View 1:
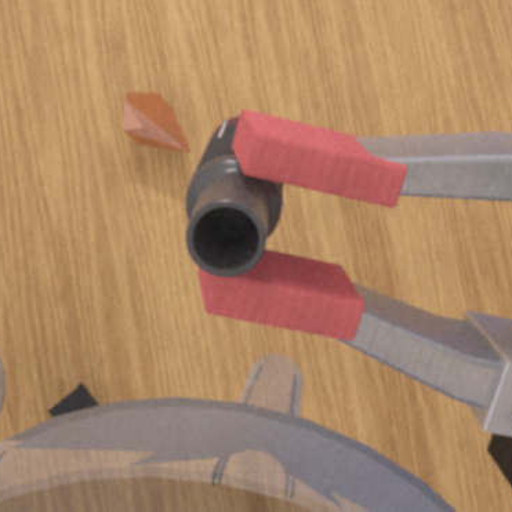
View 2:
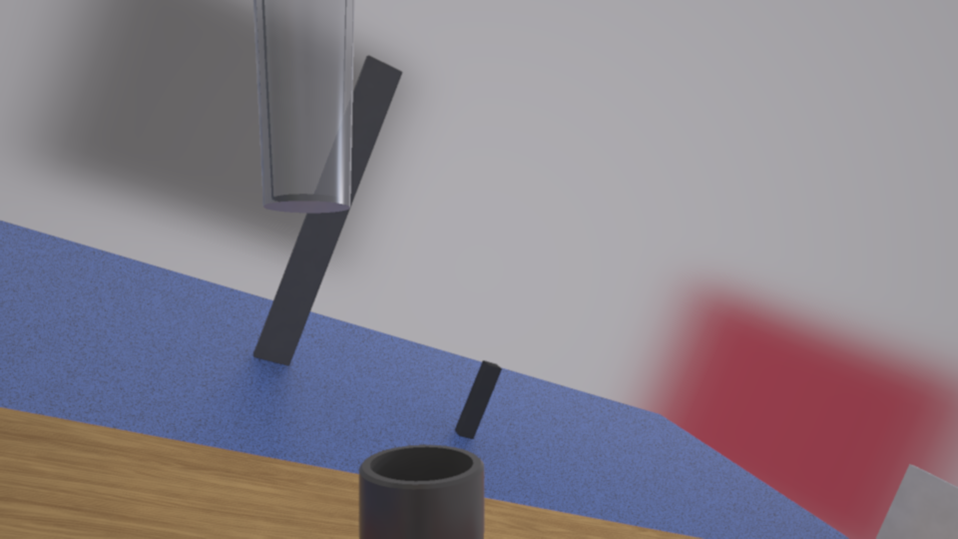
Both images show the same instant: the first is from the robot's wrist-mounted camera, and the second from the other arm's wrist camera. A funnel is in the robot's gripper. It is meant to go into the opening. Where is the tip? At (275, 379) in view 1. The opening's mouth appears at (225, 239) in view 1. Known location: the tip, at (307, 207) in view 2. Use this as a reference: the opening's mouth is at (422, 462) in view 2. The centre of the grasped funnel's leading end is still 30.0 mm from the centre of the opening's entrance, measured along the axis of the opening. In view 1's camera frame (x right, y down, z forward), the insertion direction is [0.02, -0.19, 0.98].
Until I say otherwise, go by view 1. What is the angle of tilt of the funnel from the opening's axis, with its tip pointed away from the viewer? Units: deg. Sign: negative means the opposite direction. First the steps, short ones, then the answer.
If it were straight, the funnel would be seen about 26° from end-on
It's seen about 27° from end-on
Its tail end leans 27 - 26 = 1° away from the viewer, so its tip points toward the viewer
Answer: -1
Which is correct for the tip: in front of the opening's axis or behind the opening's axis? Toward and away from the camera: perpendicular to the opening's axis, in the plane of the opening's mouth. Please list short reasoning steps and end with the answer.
View 1: tip at (275, 379), opening at (225, 239)
View 2: tip at (307, 207), opening at (422, 462)
Let g be the gap along the axis, d the offset away from view 1's camera, and s the offset to the right in view 1
s ≈ 11.2 mm
In view 1 it looks 19.3 mm out along the axis: 0.31 g + 0.95 d - 0.1 s = 19.3
In view 2 it looks 24.7 mm out along the axis: 0.95 g - 0.02 d - 0.32 s = 24.7
Solving: g = 30.0 mm, d = 11.7 mm
Answer: behind
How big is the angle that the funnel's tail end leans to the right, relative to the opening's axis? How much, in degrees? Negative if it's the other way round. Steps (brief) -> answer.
Tip at (275, 379)
30 mm back along its center line: (251, 490)
If it were straight, that would be at (272, 490)
The difference has a component of 20.6 px to the left
At about 8.16 px/mm, that's 20.6 / 8.16 = 2.5 mm
Its tail end leans asin(2.5 / 30) = 5° that way, so its tip points to the right
Answer: -5
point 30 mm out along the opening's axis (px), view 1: (212, 298)
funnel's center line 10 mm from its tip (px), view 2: (306, 108)
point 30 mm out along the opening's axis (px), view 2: (421, 214)
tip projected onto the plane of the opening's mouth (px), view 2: (309, 504)
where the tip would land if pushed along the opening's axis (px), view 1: (278, 306)
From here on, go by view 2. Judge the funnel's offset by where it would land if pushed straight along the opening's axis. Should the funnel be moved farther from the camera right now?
Yes
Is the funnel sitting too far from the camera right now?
No
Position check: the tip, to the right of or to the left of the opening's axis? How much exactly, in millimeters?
12.2 mm left
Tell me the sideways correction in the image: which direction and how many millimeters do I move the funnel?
Right, 12.2 mm
